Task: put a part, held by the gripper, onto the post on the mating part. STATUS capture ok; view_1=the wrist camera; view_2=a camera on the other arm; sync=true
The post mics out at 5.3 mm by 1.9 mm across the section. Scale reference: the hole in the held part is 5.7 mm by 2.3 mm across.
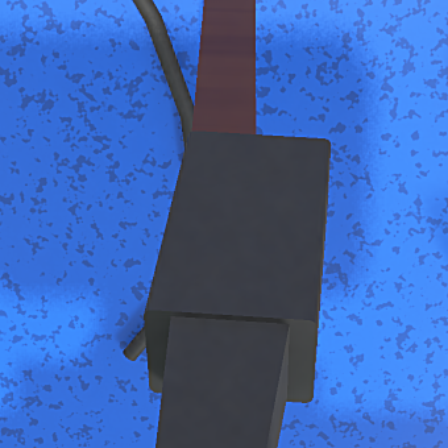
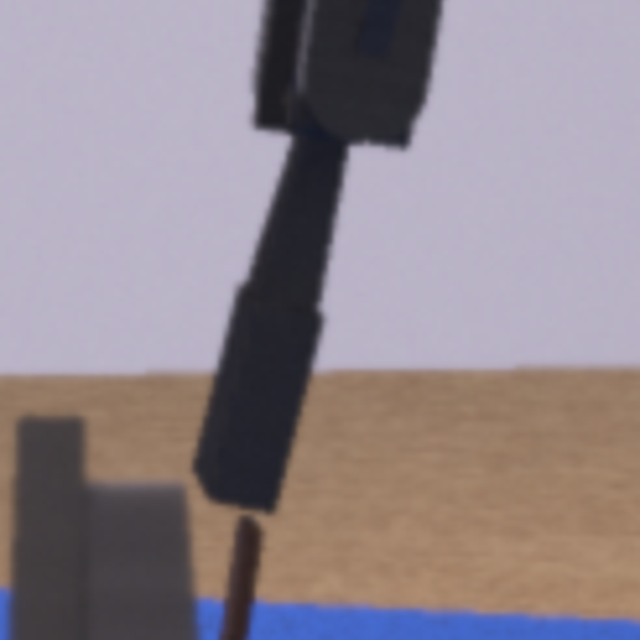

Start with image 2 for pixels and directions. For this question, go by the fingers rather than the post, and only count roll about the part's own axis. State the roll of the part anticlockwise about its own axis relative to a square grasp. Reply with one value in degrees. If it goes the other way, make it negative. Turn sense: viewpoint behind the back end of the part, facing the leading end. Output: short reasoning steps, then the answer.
Across its leading end, its midline runs from (197, 486) to (266, 500)
Square in the fingers, that would run from (197, 485) to (266, 500)
So it's rolled about 0°
Answer: 0

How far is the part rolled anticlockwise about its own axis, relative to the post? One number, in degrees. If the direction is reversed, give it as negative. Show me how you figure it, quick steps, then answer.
Across its leading end, its midline runs from (197, 486) to (266, 500)
Matched to the post, that would run from (197, 485) to (266, 500)
So it's rolled about 1° anticlockwise
Answer: 1

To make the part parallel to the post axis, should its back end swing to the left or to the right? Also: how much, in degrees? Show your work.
Leading end at (231, 493)
30 mm back along its center line: (304, 207)
If it were straight, that would be at (275, 200)
The difference has a component of 29.1 px to the right
At about 9.91 px/mm, that's 29.1 / 9.91 = 2.9 mm
Its back end leans asin(2.9 / 30) = 6° that way, so its leading end points to the left
Answer: 6° left

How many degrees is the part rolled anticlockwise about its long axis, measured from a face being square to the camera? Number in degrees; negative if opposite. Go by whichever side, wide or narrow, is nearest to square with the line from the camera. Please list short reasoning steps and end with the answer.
Across its leading end, its midline runs from (197, 486) to (266, 500)
Square to the camera, that would run from (197, 483) to (266, 502)
So it's rolled about 14° anticlockwise
Answer: 14

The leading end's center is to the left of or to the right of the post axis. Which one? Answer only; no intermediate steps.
left

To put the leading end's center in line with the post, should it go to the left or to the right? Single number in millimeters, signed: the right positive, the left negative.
2.3

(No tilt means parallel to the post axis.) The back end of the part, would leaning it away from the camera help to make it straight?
Yes

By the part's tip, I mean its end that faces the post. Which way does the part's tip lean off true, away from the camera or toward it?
Away

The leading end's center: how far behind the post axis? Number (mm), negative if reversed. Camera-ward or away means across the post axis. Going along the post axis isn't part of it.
2.5

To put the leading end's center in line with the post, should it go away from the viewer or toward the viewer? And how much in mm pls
2.5 mm toward
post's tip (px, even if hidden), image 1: (222, 179)
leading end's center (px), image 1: (259, 172)
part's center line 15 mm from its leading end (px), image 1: (239, 302)
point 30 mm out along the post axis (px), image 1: (209, 447)
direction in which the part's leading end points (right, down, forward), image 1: [0.07, -0.66, 0.75]
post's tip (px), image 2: (251, 519)
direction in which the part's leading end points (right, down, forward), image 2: [-0.24, 0.97, 0.05]
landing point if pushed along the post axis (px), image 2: (229, 511)
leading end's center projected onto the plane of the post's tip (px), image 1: (259, 160)

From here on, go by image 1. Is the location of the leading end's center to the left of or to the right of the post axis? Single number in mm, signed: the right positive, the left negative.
2.9

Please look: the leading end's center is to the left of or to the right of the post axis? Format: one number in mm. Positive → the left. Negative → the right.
-2.9
